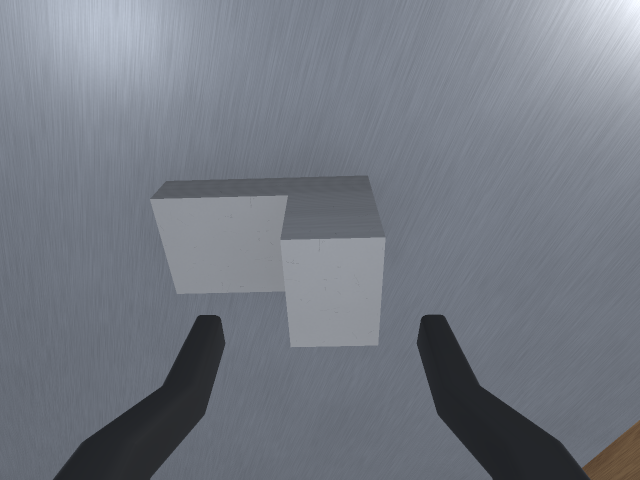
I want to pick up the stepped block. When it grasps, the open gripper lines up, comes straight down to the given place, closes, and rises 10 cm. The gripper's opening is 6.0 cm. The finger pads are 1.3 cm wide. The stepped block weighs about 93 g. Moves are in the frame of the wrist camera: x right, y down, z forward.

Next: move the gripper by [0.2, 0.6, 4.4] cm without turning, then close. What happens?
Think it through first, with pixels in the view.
Open fingertips: [253, 321] and [395, 321]
Their height above the table: 2.4 cm
Way in: clear.
Between the pads: nothing. They close 0.5 cm to the side of it.
Answer: The fingers miss it, and close on air.
